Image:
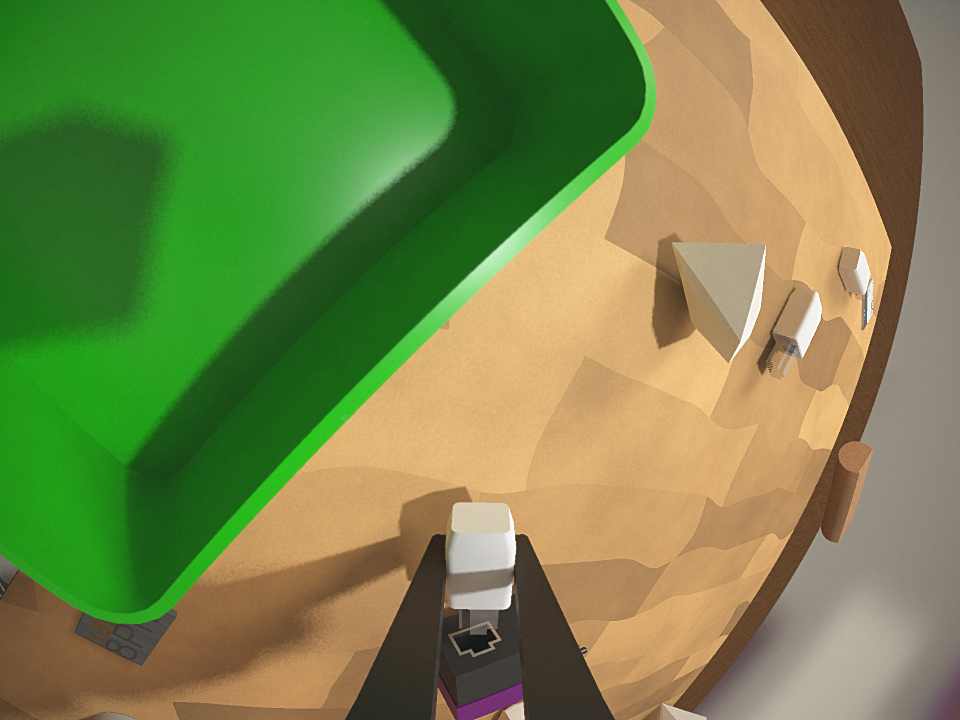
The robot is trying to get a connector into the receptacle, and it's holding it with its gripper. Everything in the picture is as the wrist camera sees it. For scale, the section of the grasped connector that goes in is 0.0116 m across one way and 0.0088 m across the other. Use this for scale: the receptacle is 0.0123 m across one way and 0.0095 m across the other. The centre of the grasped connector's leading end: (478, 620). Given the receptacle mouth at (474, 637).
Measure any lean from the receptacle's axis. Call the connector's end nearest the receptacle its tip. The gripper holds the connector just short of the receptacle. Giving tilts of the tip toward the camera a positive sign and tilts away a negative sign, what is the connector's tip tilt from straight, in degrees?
-2°

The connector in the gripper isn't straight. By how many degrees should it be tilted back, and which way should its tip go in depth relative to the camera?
2°, tip toward the camera

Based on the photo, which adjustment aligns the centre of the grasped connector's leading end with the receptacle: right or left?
Left

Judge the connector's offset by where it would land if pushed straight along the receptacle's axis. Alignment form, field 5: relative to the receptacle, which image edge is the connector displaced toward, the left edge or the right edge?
Right edge

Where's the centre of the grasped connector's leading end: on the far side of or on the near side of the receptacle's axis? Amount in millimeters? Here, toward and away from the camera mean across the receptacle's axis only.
Far side, 3 mm

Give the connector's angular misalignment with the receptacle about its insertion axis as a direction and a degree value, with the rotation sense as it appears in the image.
clockwise 26 deg

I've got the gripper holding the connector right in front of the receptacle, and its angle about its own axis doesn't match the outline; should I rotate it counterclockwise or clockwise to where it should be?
Rotate it 26° counterclockwise.

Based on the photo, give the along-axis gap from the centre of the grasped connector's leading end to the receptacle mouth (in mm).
5 mm

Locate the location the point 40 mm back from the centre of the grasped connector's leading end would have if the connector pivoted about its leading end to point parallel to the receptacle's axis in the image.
(477, 525)

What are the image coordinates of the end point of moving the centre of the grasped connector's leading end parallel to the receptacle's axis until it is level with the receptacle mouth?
(478, 630)

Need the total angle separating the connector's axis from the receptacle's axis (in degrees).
3°
